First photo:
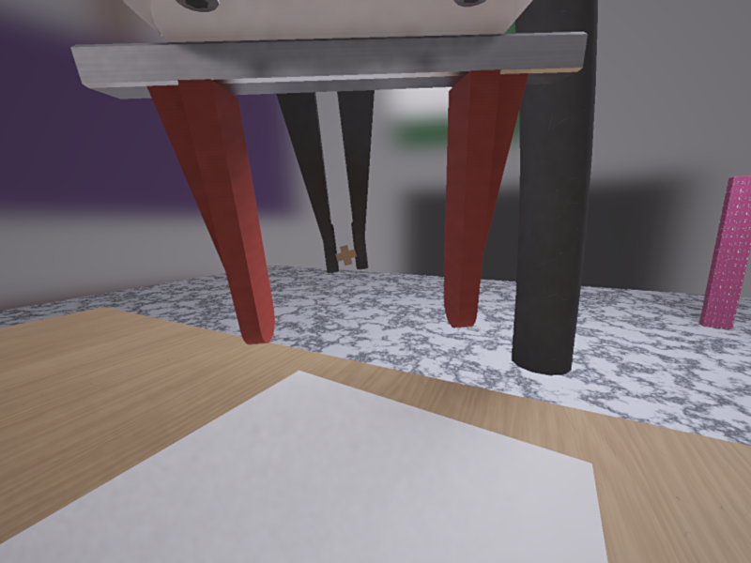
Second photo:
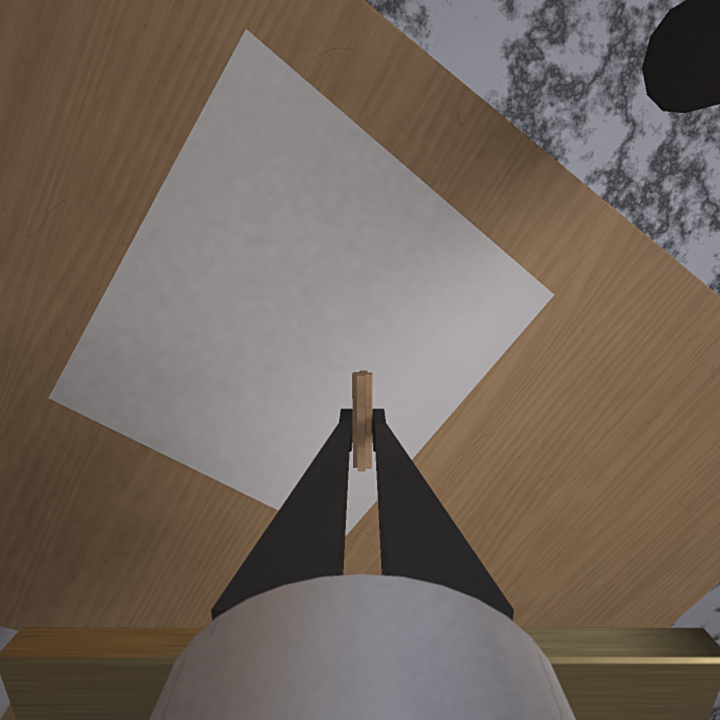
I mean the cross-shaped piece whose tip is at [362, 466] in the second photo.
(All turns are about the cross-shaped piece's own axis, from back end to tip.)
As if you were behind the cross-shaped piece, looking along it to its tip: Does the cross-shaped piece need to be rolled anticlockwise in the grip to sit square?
Yes
